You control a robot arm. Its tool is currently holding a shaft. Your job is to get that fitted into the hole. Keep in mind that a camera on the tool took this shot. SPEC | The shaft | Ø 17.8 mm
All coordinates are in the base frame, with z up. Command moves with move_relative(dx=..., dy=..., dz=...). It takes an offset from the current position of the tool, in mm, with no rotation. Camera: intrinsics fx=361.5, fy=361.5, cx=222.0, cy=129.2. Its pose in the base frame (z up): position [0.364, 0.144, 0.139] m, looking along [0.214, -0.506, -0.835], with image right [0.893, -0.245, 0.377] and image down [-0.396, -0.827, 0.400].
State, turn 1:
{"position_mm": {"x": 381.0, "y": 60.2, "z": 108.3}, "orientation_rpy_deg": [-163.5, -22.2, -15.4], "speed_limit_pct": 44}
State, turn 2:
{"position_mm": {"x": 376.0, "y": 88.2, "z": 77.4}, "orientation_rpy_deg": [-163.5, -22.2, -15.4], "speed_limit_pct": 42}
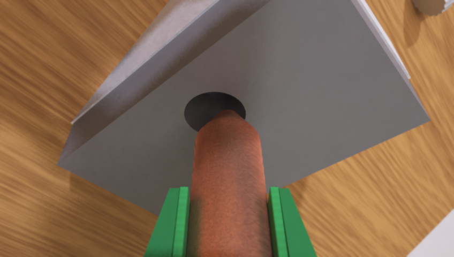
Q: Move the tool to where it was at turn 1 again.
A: move_relative(dx=5.0, dy=-28.0, dz=30.9)

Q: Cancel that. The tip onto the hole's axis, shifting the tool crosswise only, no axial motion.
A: move_relative(dx=-3.3, dy=0.8, dz=-1.4)
